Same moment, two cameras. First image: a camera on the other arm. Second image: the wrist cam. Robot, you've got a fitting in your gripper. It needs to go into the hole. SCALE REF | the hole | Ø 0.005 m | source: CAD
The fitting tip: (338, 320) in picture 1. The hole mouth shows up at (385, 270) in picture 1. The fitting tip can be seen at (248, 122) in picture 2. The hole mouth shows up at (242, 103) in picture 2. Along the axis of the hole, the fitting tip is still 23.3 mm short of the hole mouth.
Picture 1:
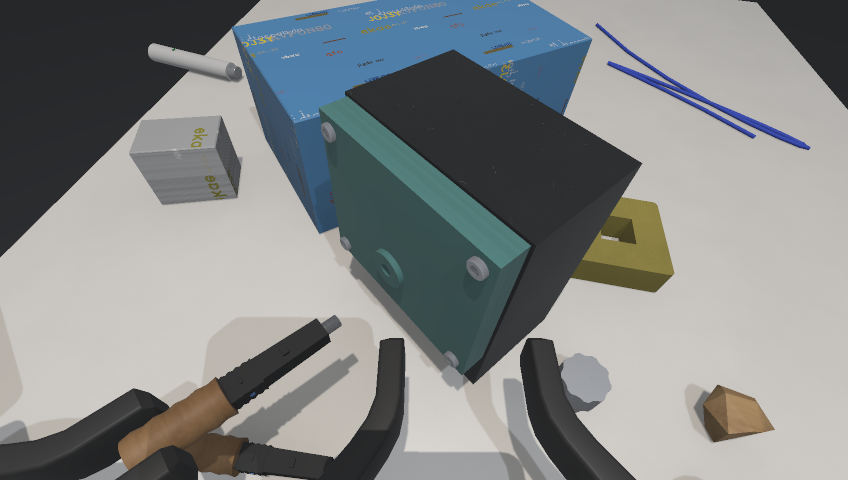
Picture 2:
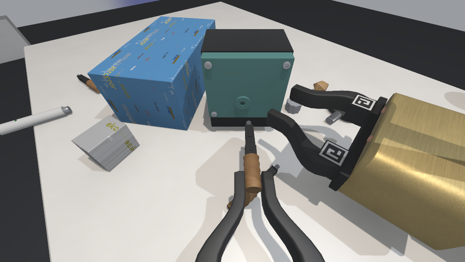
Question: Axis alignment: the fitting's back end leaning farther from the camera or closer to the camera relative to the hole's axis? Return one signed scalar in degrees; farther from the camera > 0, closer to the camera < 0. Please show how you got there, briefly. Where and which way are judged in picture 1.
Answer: If it were straight, the fitting would be seen about 80° from end-on
It's seen about 80° from end-on
Its back end leans 80 - 80 = 0°
So: 0
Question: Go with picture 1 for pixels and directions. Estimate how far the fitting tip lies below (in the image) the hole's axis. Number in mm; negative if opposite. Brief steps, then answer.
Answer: Leading end at (338, 320), hole at (385, 270)
Gap along the axis ≈ 23.3 mm
Pushed straight in, it lands at (394, 282)
Its miss has a component of 14.7 px down in the image
Scale that way ≈ 2.83 px/mm
Offset = 14.7 / 2.83 = 5.2 mm
So: 5.2
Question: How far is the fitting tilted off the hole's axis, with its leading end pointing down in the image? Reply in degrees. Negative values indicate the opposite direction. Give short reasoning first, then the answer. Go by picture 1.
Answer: Leading end at (338, 320)
50 mm back along its center line: (183, 425)
If it were straight, that would be at (183, 425)
The difference has a component of 0.0 px down in the image
At about 3.66 px/mm, that's 0.0 / 3.66 = 0.0 mm
Its back end leans asin(0.0 / 50) = 0° that way
So: 0
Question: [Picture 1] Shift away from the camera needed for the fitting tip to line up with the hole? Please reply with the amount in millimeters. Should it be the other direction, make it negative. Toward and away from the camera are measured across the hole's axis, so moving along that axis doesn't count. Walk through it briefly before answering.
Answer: Picture 1: leading end at (338, 320), hole at (385, 270)
Picture 2: leading end at (248, 122), hole at (242, 103)
Let g be the gap along the axis, d the offset away from picture 1's camera, and s the offset downward in picture 1
s ≈ 5.2 mm
In picture 1 it looks 21.8 mm out along the axis: 0.94 g + 0.33 d - 0.01 s = 21.8
In picture 2 it looks 4.7 mm across the axis (right is positive): -0.52 d + 0.86 s = 4.7
Solving: g = 23.4 mm, d = -0.4 mm
So: 0.4
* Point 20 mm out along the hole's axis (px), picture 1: (337, 301)
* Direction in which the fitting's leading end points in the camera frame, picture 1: [0.76, -0.49, 0.44]
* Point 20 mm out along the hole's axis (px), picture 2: (243, 118)
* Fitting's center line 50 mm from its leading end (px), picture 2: (252, 172)
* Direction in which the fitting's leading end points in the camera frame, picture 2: [0.00, -0.75, 0.66]
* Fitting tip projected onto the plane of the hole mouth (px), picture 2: (247, 105)
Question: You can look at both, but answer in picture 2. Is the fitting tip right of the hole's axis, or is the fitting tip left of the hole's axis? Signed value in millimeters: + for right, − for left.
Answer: 4.6
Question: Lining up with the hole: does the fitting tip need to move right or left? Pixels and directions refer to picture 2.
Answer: Left
